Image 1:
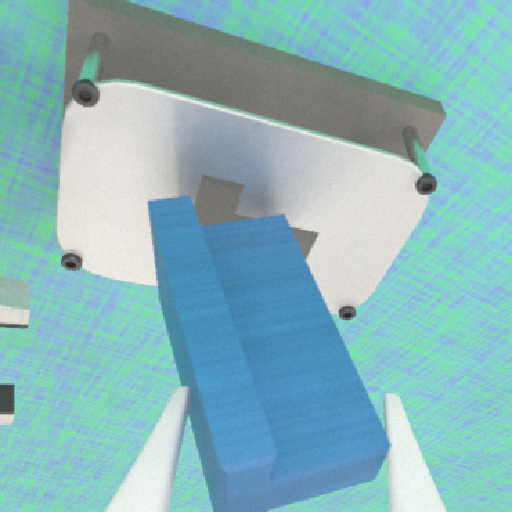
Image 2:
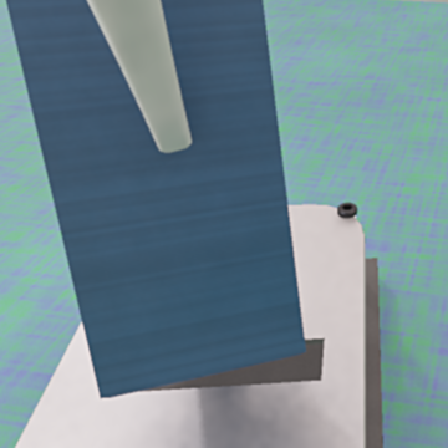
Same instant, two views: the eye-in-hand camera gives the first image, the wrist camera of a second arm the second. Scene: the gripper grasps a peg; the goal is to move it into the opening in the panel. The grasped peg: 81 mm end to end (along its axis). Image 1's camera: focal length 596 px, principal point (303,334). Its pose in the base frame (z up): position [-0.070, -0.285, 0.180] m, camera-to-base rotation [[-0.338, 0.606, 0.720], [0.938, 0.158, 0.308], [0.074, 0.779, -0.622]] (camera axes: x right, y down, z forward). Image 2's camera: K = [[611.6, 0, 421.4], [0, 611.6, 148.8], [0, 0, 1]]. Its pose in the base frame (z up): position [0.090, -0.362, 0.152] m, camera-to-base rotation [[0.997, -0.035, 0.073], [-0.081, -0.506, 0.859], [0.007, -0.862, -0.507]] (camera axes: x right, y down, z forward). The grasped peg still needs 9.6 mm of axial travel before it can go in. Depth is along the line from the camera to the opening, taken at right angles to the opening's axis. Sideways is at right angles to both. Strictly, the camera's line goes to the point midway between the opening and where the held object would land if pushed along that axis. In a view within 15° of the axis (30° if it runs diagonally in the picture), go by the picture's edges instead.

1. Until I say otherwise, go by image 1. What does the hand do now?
Swing the peg's tail end 14.8° to the left, pivoting on its tip. Roll it 13.6° clockwise, as seen from its tail end. Shift the peg 10.0 mm to the right and 7.9 mm away from the viewer. Then push it straight in.
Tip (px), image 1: (219,241)
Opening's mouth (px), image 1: (251,239)
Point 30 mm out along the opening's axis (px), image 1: (253,309)
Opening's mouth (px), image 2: (246,319)
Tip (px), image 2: (209,328)
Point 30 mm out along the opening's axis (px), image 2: (228,225)
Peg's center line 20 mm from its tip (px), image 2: (196,248)
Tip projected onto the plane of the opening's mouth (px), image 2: (216,357)
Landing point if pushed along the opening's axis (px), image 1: (219,220)
